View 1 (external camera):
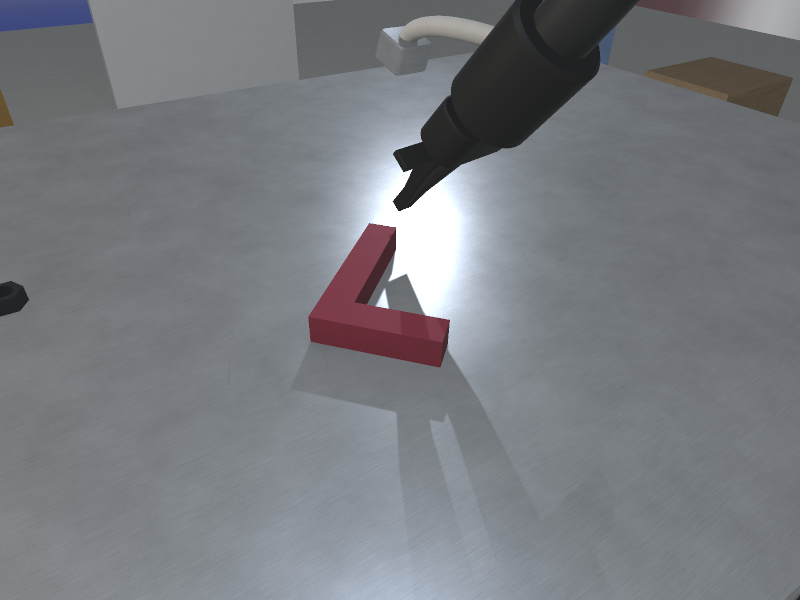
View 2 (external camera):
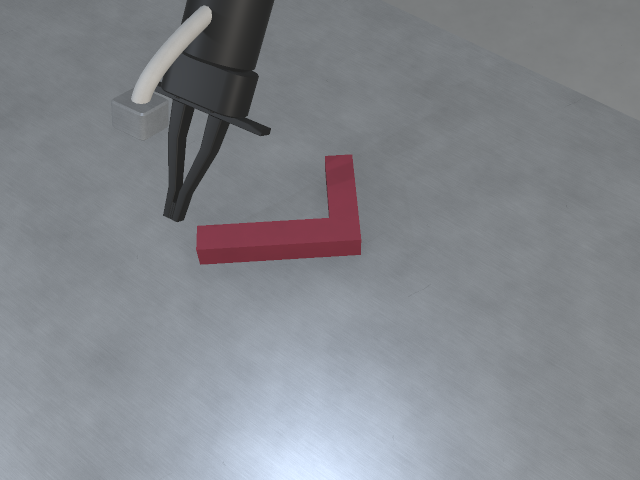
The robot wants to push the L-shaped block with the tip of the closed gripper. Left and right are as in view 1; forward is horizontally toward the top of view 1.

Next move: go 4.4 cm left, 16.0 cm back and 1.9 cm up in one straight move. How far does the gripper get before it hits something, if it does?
All the way
